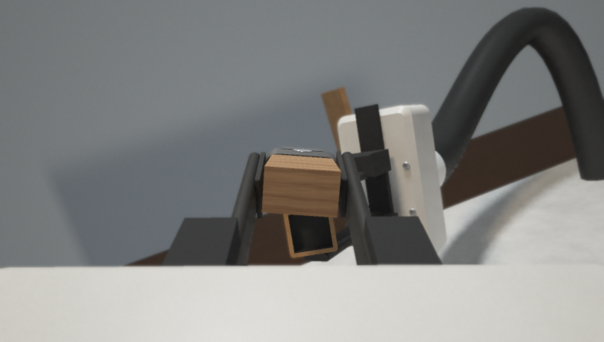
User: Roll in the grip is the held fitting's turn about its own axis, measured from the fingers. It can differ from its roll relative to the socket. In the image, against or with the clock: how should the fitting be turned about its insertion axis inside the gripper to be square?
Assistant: against the clock
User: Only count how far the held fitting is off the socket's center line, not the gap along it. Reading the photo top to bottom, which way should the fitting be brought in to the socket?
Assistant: Toward the bottom
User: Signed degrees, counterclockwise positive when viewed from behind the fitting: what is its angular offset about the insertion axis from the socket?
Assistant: -13
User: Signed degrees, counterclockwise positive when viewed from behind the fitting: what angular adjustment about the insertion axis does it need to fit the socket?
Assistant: +13
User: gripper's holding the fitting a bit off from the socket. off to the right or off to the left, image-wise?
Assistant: to the left
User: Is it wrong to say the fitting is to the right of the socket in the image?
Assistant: Yes
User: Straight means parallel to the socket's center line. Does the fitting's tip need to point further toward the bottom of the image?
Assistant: Yes
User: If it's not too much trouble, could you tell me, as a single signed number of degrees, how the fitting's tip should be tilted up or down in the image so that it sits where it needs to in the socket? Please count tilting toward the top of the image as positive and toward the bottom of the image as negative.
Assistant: -4°
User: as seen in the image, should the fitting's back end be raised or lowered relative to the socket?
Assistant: it should be raised.
